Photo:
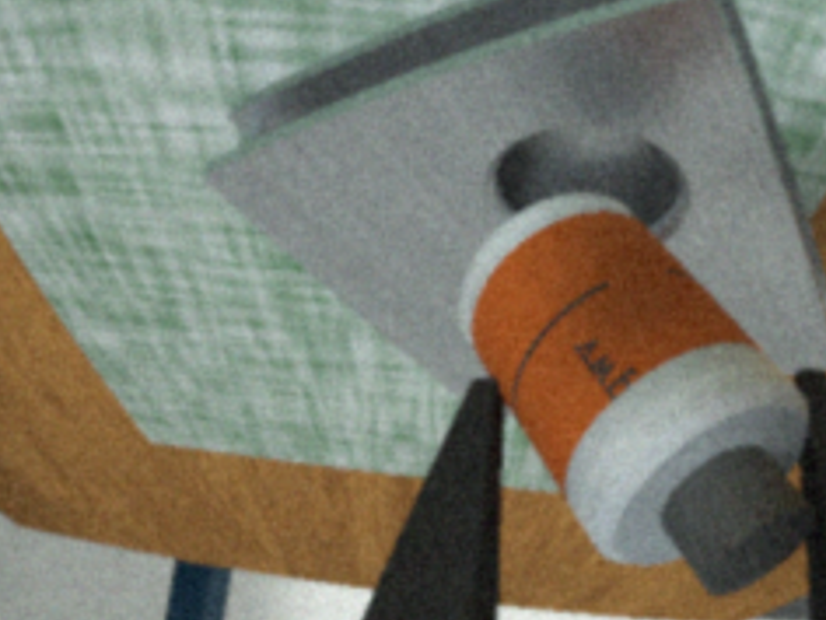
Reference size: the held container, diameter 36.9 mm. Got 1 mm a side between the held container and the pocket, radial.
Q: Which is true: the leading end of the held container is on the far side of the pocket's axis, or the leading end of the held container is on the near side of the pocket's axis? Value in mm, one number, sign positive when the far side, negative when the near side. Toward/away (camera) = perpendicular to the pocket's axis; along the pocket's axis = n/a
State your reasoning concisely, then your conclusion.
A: Leading end at x=550, y=276, pocket at x=586, y=199
Gap along the axis ≈ 26.0 mm
Pushed straight in, it lands at x=561, y=170
Its miss has a component of 26.5 px to the near side
Scale that way ≈ 3.27 px/mm
Offset = 26.5 / 3.27 = 8.1 mm
So: -8.1

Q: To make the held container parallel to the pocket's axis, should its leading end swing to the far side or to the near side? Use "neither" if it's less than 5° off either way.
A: near side
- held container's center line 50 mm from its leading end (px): x=704, y=477
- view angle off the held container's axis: 46°
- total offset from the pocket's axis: 9.9 mm
